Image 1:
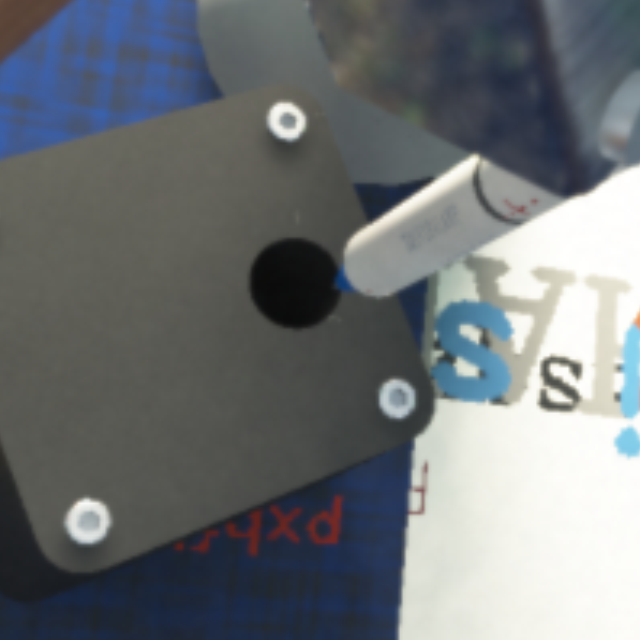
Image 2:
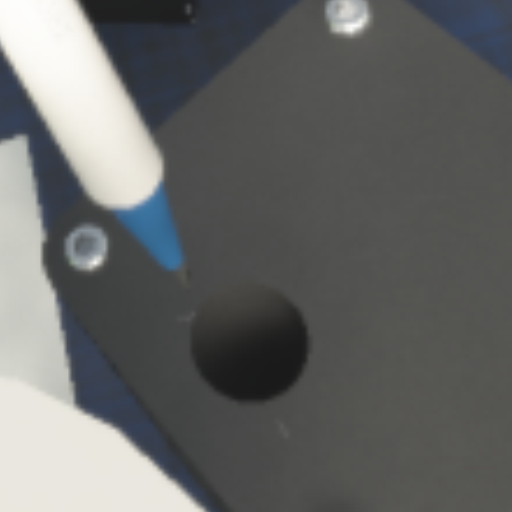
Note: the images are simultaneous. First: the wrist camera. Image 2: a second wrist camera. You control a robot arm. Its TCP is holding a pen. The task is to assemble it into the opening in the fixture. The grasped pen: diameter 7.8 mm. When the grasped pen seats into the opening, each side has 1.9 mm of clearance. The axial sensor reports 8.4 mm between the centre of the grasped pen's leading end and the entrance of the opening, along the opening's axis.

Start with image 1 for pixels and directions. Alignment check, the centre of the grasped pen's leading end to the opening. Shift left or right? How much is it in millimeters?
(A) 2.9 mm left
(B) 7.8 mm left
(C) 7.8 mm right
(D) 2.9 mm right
A
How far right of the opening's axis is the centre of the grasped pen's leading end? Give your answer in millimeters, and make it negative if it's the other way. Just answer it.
2.9
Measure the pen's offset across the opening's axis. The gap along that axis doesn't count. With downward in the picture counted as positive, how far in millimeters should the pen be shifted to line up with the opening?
-2.1 mm
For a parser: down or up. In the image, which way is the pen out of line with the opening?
down
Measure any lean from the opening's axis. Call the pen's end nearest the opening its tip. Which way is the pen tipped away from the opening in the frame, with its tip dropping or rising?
rising
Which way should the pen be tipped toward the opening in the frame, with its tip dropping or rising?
dropping
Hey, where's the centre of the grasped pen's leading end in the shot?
(336,286)
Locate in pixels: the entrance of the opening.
(295,283)
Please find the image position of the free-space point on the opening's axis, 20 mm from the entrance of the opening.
(341,244)
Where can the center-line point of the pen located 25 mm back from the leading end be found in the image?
(394,252)
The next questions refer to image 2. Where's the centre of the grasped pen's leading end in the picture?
(187,286)
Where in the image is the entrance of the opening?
(248,340)
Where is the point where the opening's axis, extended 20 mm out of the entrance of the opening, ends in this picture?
(180,235)
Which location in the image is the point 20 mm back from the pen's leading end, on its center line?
(116,160)
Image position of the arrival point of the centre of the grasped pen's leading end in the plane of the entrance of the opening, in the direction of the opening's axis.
(215,328)
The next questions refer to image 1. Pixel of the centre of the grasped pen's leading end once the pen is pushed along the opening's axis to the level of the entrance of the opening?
(317,301)
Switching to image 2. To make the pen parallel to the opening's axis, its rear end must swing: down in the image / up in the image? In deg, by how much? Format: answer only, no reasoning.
5 degrees down
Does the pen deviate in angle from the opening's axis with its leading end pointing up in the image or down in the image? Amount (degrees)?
5 degrees down
